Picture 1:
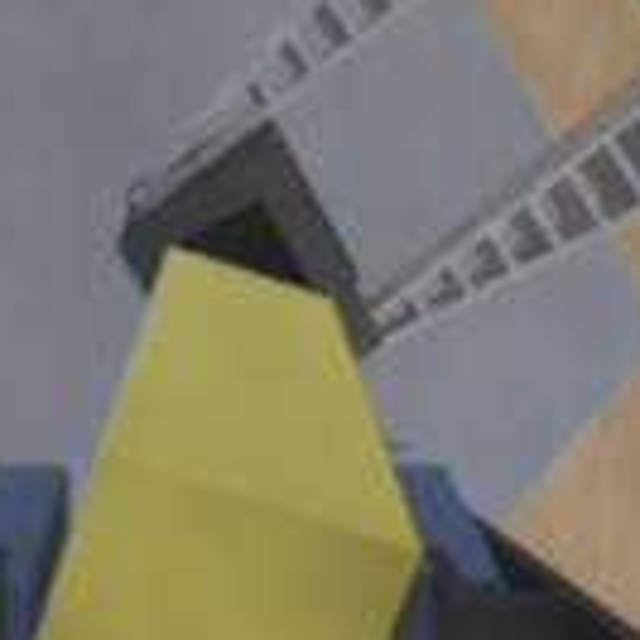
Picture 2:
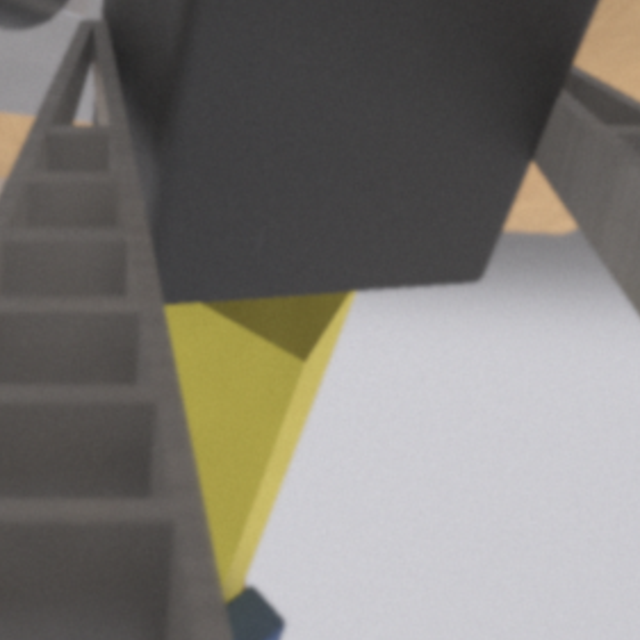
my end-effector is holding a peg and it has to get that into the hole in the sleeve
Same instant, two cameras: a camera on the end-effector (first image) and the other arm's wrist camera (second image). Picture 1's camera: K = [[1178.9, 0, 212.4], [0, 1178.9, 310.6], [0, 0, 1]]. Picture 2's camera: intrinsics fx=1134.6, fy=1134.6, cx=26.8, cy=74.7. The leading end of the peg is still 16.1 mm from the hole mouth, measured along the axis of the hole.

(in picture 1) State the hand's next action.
Tilt the peg's tail end 2 degrees toward the bottom of the picture, pivoting on its tip. Twist it 42 degrees clockwise, as seen from its tail end. Shift the peg 3 mm to the right and 1 mm toward the top of the picture. Then push it straight in.
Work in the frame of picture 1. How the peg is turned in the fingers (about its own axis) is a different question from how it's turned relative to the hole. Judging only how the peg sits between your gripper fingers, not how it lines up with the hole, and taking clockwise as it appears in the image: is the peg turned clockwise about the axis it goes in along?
Yes
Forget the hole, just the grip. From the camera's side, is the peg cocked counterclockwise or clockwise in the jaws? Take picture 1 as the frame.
clockwise
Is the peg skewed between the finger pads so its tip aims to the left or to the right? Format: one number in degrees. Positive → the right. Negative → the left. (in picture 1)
+1
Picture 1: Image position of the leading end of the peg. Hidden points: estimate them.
[231, 329]
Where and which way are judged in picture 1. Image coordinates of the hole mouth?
[250, 293]
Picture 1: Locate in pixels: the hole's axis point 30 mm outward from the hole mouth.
[257, 346]
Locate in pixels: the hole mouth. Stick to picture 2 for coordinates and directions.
[275, 189]
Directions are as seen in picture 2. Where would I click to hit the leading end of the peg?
[242, 263]
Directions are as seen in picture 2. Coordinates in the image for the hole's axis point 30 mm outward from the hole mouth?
[236, 357]
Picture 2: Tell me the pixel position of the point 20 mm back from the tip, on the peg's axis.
[213, 364]
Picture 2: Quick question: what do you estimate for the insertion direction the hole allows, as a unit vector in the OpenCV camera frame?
[0.03, -0.78, -0.63]
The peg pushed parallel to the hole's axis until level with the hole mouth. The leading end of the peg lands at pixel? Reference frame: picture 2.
[263, 167]
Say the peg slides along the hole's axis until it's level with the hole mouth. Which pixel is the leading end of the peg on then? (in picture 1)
[230, 302]
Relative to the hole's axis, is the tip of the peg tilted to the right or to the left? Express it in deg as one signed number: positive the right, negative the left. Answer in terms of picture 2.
+2
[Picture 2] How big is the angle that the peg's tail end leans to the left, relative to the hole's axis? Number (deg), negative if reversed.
+2
